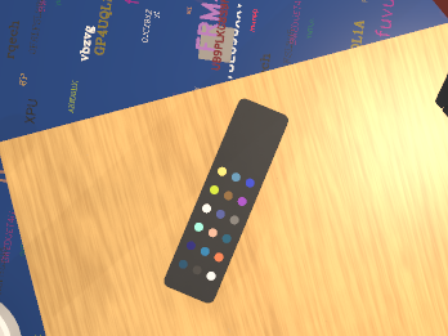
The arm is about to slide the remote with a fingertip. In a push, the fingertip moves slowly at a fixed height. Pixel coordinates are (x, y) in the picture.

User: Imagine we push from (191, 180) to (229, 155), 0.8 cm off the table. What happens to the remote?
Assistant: It slides, and turns clockwise by about 10° (seen from above).

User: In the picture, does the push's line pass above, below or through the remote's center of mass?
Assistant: Above it

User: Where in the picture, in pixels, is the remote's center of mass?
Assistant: (226, 200)
